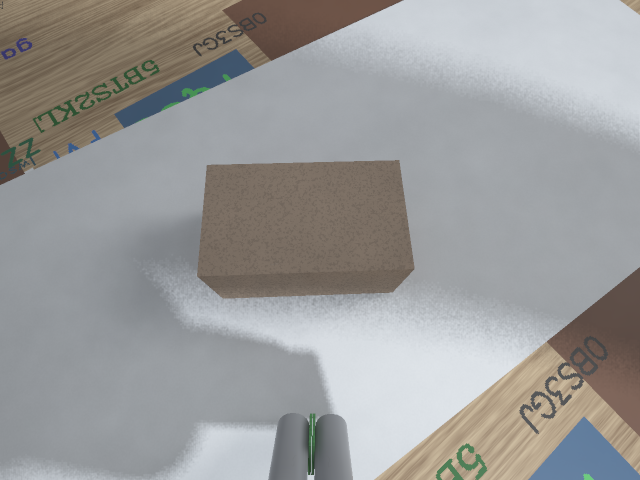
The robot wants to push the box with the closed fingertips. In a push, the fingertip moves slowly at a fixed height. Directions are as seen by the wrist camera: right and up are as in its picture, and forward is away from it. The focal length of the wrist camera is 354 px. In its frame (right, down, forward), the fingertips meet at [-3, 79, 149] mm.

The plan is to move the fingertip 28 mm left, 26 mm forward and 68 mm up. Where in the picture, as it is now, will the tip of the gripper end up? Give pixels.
[257, 261]

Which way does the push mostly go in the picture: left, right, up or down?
up

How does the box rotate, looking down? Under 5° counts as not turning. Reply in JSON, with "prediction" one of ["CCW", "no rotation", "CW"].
{"prediction": "CW"}
